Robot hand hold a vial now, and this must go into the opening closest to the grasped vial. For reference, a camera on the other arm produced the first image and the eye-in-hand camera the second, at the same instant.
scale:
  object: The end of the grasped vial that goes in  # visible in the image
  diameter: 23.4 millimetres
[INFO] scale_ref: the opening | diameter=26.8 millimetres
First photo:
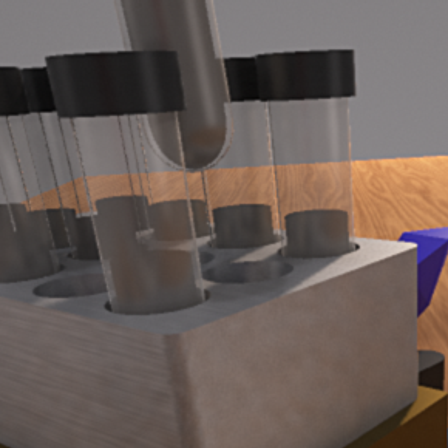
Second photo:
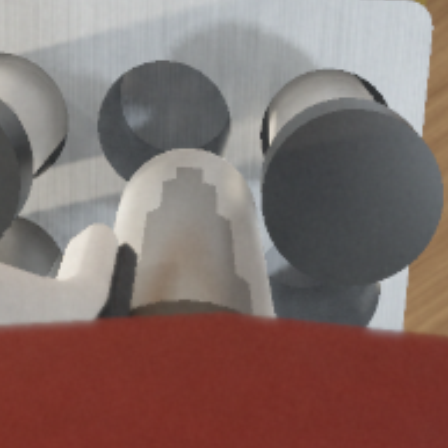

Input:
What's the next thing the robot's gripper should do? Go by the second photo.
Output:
Tilt the vial's tail end 2° left and 3° up in the image, pivoting on its tip. Move the vial 6 mm left and 8 mm up in the image. Then guide it straight in.
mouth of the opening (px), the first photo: [247, 271]
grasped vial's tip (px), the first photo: [198, 171]
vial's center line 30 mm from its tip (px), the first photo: [171, 40]
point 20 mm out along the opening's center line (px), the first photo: [238, 197]
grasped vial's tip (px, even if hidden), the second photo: [188, 198]
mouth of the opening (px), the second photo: [164, 128]
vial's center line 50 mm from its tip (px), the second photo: [185, 300]
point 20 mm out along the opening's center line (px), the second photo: [157, 147]
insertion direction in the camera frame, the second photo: [0.02, -0.29, 0.96]
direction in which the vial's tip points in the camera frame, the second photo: [-0.02, -0.34, 0.94]
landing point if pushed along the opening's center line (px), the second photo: [194, 167]
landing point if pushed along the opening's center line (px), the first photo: [212, 273]
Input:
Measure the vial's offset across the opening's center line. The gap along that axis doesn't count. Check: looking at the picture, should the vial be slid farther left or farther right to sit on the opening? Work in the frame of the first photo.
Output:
Farther right
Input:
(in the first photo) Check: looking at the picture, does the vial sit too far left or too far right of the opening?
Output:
Too far left
